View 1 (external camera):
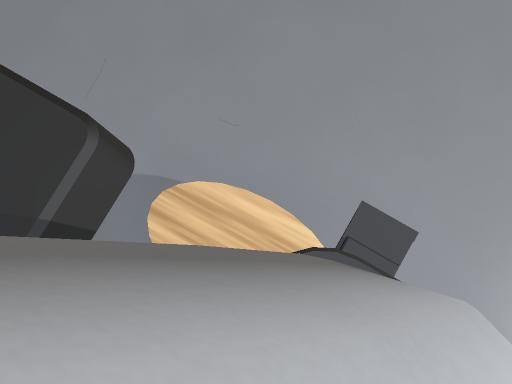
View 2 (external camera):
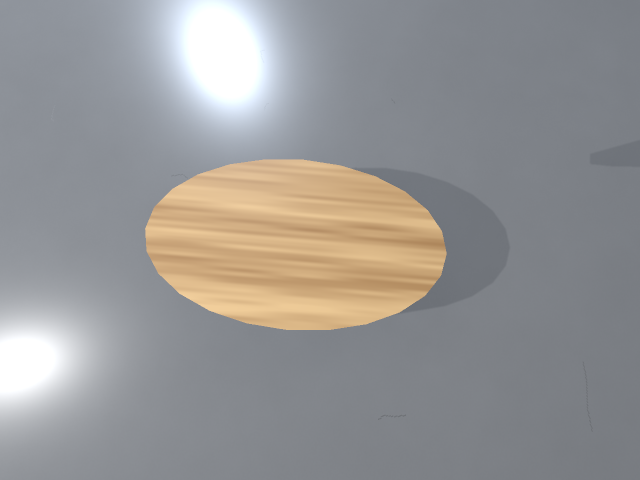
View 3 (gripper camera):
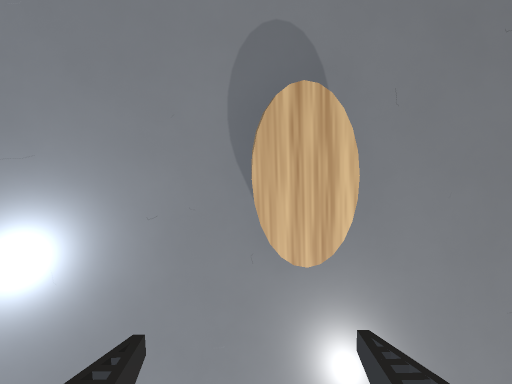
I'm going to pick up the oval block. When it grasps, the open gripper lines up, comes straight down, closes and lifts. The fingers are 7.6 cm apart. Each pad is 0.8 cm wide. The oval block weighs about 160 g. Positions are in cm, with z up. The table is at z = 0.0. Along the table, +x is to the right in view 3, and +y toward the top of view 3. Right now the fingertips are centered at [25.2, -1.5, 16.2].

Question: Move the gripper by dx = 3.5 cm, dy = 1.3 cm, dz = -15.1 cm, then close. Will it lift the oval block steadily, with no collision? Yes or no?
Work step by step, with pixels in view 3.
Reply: Open fingertips: [245, 213] and [348, 211]
Their height above the table: 1.1 cm
Way in: clear.
The fingers overlap it by 2.9 cm from their tips.
Width at the pads: 6.3 cm
Once gripped, the pads press on it about 15° from head-on.
Weight: about 160 g
Center of mass: [301, 173], 3.0 cm horizontally from the middle of where it's gripped
The pads can hold that.
Answer: Yes
